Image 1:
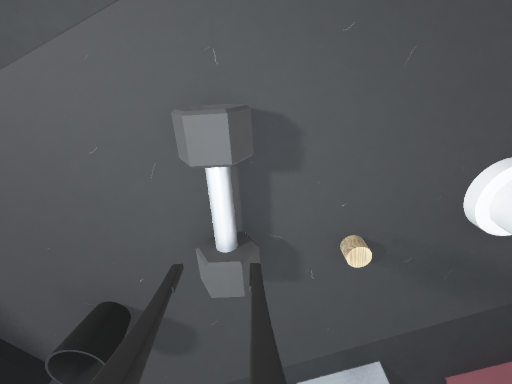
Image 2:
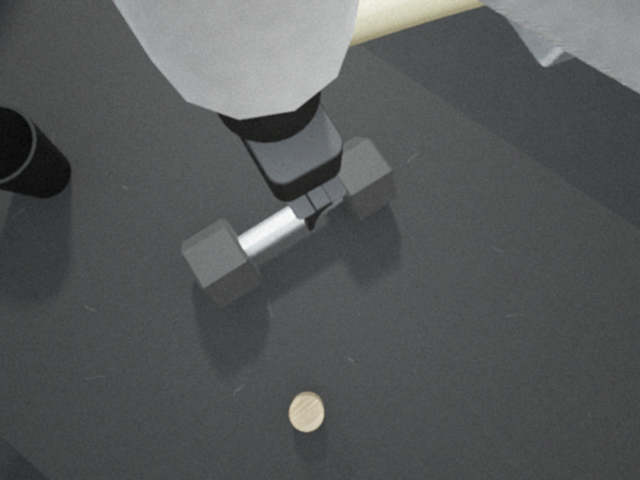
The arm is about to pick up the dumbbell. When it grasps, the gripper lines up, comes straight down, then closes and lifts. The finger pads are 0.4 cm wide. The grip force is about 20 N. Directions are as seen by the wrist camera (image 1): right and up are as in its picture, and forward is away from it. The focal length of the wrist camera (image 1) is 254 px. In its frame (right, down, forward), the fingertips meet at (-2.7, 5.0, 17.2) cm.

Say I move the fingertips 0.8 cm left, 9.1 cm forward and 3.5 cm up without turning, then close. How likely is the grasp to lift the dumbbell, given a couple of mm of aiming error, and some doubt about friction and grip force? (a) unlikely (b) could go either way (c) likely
b

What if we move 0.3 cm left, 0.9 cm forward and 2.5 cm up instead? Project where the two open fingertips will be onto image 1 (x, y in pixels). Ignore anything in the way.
(182, 227) and (245, 226)

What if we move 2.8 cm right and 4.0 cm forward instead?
(230, 251) and (284, 251)

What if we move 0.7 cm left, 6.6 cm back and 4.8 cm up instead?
(122, 195) and (229, 194)

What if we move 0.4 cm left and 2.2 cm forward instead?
(187, 257) and (245, 256)

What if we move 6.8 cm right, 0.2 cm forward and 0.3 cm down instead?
(284, 269) and (350, 268)

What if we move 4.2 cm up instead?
(183, 204) and (249, 203)

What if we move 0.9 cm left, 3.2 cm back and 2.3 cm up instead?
(150, 240) and (232, 239)

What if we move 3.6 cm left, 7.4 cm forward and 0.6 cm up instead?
(167, 237) and (214, 236)
